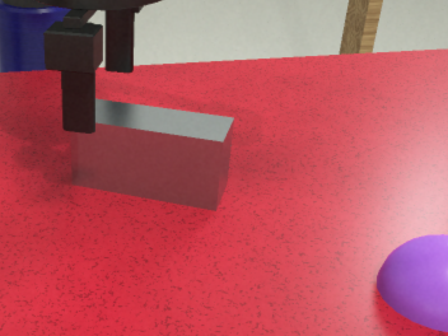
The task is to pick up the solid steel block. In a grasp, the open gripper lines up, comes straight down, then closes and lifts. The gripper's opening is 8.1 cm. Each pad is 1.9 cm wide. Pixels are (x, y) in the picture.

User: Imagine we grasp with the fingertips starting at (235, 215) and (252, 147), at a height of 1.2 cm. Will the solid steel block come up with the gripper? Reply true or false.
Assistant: false
